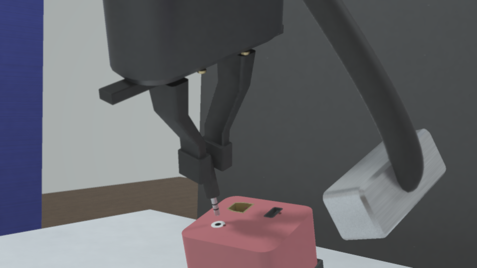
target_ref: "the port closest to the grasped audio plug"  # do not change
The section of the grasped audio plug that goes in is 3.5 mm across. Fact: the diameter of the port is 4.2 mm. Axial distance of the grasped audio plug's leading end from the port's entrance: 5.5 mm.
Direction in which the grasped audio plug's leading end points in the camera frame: [0.20, 0.92, 0.33]
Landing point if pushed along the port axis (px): (218, 222)
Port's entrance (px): (218, 224)

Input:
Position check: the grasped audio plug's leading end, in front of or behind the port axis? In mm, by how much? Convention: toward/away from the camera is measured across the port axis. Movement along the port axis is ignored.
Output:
Behind, 2.0 mm
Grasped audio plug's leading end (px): (217, 215)
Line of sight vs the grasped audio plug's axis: 63.5°

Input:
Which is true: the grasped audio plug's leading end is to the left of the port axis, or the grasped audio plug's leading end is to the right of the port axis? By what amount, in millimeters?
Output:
Right, 0.6 mm

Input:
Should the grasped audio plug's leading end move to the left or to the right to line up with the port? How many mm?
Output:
Left, 0.6 mm

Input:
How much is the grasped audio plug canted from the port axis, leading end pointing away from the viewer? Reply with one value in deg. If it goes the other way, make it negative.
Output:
1.1
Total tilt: 4.5°
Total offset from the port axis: 2.1 mm
